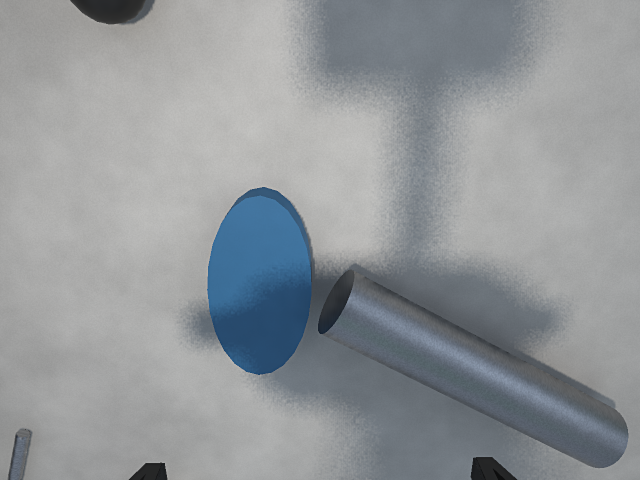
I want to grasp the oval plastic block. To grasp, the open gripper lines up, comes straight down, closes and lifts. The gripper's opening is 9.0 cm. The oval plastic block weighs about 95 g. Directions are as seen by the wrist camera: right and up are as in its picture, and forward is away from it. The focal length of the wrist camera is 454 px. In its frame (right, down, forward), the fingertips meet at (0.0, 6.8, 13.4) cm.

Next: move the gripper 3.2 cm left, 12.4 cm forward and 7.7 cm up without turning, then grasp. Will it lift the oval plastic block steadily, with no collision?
Yes

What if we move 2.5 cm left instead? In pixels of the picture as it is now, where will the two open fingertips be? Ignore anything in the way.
(82, 471) and (387, 466)

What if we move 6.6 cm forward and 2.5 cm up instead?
(217, 338) and (421, 335)
